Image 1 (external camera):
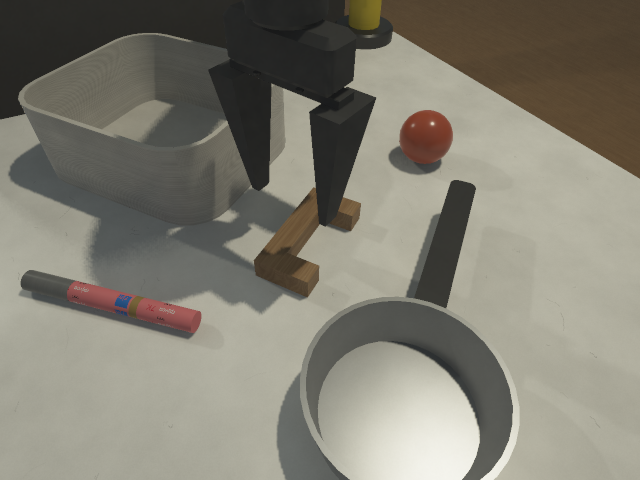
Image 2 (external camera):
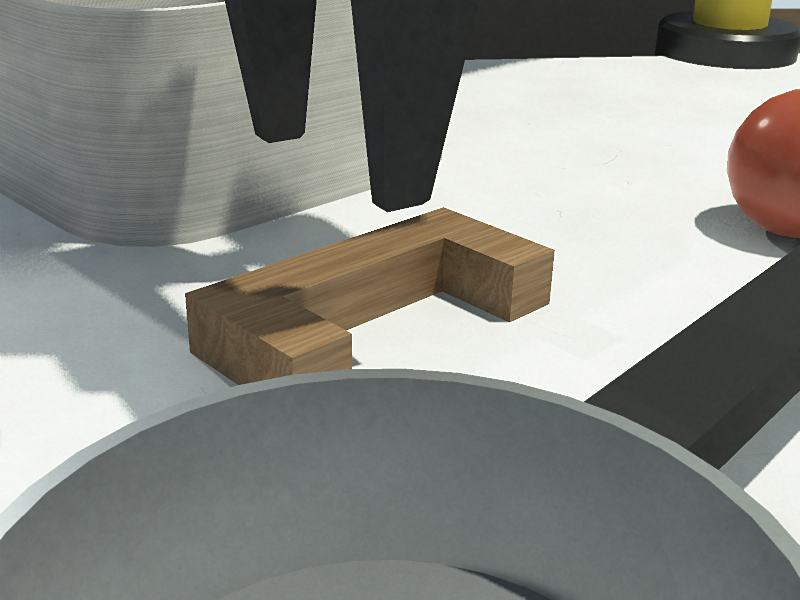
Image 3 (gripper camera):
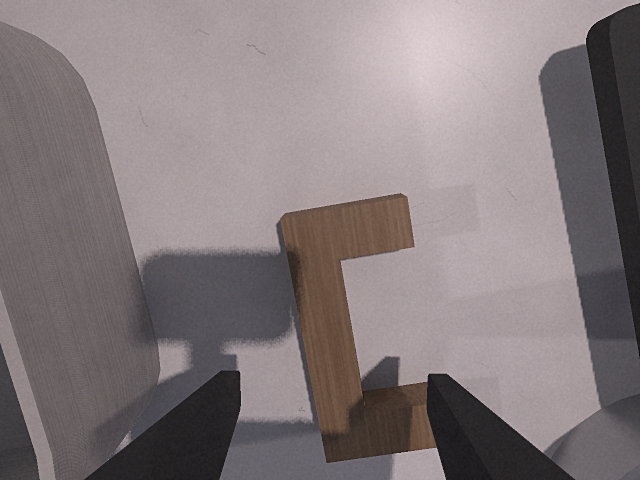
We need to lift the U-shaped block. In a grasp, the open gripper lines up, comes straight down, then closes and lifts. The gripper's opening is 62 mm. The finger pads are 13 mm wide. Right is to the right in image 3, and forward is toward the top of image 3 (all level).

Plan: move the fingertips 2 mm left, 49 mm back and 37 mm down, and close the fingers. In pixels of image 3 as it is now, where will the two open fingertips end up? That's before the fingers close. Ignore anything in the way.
(256, 455) and (402, 458)

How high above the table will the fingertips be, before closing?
10 mm

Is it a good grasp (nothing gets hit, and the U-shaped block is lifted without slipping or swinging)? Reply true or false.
false

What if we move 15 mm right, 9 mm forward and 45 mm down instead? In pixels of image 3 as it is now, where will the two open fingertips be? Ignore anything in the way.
(295, 319) and (443, 321)

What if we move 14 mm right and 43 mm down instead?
(293, 341) and (442, 343)

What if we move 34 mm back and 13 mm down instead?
(249, 457) and (417, 460)

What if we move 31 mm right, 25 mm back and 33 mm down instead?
(332, 409) and (486, 412)

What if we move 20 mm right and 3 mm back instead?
(301, 398) and (488, 401)

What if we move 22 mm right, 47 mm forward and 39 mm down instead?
(311, 231) and (469, 232)

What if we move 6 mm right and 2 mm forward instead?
(259, 383) and (446, 386)
